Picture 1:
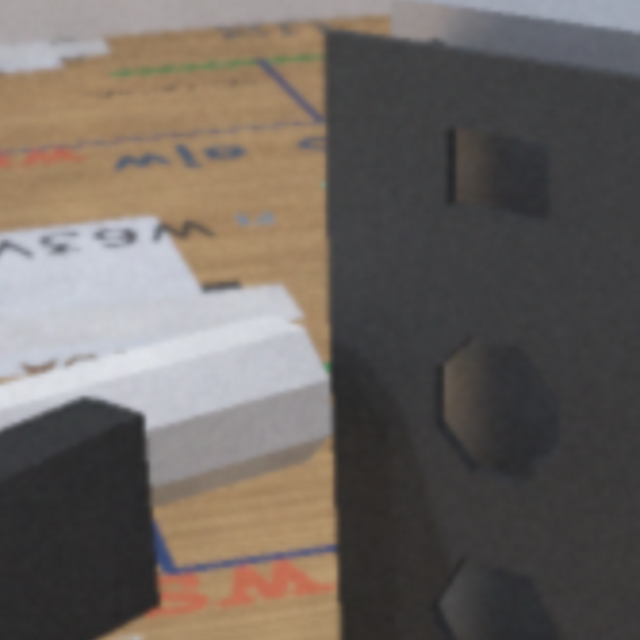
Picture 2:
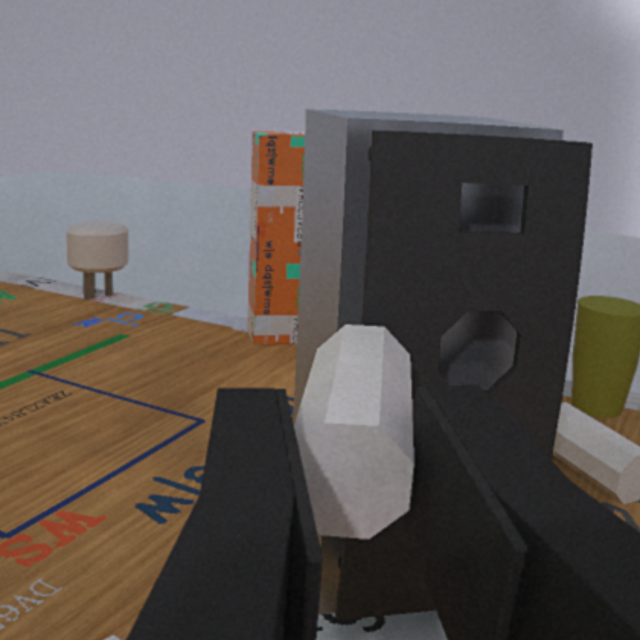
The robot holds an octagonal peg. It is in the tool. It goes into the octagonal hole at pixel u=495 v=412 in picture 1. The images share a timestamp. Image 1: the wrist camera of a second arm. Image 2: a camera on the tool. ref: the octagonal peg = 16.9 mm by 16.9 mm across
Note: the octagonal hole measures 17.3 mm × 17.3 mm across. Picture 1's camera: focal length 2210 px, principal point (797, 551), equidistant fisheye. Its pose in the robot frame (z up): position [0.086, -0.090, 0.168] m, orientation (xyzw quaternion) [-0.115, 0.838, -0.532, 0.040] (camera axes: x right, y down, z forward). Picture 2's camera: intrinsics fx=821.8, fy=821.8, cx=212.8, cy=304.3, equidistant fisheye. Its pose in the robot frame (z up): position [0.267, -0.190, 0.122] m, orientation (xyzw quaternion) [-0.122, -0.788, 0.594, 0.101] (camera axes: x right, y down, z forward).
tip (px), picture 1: (290, 387)
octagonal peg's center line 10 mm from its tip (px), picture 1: (220, 407)
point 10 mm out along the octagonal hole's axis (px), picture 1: (446, 440)
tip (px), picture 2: (362, 370)
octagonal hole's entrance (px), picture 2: (480, 353)
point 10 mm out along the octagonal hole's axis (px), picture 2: (500, 370)
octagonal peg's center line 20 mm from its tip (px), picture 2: (357, 412)
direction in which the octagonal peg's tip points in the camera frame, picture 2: [0.21, -0.26, 0.94]
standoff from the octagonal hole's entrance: 5.9 mm
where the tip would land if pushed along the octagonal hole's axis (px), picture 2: (354, 359)
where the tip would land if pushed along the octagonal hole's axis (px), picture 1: (320, 372)
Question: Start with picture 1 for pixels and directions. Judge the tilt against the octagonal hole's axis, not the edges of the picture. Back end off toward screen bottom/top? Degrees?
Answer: Toward screen top, 10°
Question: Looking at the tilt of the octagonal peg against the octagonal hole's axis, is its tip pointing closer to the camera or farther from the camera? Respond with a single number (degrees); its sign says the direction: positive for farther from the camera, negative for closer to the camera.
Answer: -14
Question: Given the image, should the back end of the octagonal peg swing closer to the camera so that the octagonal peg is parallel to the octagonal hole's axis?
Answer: yes
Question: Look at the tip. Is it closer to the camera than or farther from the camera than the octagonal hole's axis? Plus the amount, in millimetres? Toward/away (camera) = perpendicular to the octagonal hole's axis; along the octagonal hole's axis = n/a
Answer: 21.8 mm farther
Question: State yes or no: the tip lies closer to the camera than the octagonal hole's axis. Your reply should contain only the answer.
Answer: no
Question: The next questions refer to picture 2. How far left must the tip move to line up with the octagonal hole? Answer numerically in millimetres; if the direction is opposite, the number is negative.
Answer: -25.8
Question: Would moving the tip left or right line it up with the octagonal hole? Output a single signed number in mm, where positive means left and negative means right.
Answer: -25.8
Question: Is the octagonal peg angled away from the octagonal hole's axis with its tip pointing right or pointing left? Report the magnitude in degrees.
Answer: 17° right
